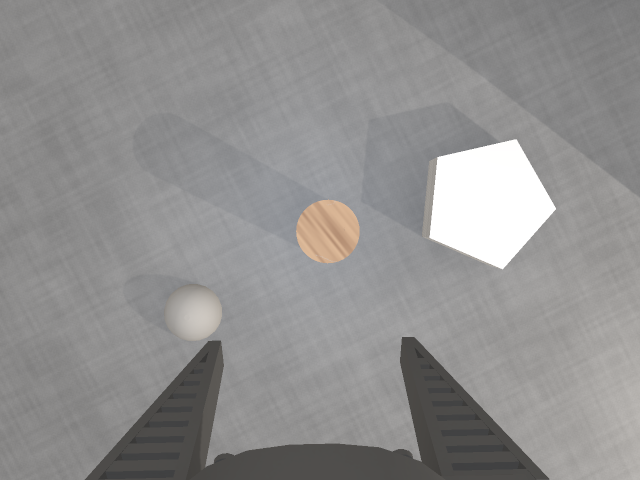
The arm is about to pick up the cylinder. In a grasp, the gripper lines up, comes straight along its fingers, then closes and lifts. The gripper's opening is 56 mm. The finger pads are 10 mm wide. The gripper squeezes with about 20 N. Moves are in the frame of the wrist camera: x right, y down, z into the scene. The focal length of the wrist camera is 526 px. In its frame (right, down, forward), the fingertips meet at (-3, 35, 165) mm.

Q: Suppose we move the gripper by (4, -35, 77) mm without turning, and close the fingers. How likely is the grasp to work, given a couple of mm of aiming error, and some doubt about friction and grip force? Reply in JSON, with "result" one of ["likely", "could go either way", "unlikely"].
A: {"result": "likely"}

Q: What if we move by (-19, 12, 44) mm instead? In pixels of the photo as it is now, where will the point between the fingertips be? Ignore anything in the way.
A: (266, 358)

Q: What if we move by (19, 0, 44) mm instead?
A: (361, 328)
